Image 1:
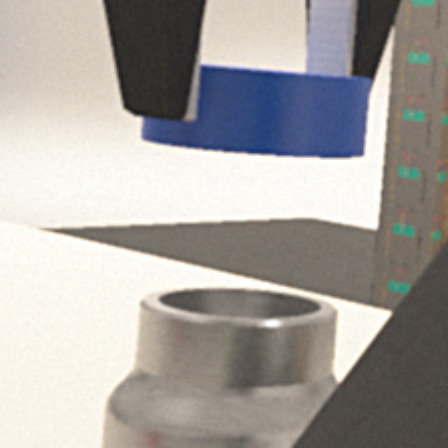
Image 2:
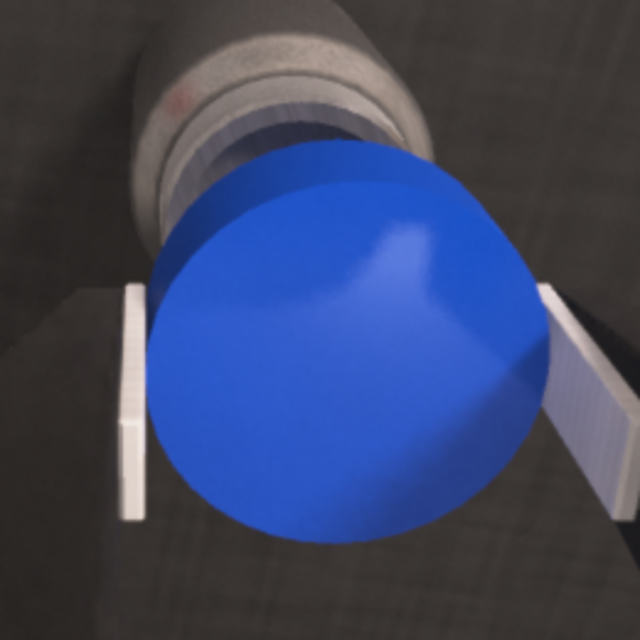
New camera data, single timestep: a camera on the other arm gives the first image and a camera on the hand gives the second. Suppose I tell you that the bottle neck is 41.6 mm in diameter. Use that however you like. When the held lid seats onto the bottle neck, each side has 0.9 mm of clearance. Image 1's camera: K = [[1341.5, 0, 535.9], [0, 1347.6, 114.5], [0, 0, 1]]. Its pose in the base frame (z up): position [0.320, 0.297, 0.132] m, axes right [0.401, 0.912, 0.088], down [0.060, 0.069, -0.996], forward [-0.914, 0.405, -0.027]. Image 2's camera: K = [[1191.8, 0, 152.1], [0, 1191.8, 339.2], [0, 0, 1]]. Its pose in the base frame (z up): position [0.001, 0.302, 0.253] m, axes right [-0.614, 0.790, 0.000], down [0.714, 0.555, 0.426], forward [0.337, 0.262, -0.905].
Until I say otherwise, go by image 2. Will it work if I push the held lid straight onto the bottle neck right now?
Yes. It's lined up and straight, so slide it straight on.
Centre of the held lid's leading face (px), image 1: (254, 147)
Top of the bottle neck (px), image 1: (240, 302)
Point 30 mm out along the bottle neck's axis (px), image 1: (252, 161)
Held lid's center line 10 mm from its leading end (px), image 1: (258, 100)
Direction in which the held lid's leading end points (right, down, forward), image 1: [-0.09, 1.00, 0.02]
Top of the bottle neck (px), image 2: (295, 230)
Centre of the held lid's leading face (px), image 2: (327, 316)
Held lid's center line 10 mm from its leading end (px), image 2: (338, 350)
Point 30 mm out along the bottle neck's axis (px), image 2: (320, 308)
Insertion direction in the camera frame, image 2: [0.00, -0.43, 0.90]
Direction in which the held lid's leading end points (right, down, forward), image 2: [0.00, -0.43, 0.91]
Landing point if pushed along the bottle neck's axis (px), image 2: (299, 229)
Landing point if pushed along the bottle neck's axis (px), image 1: (241, 302)
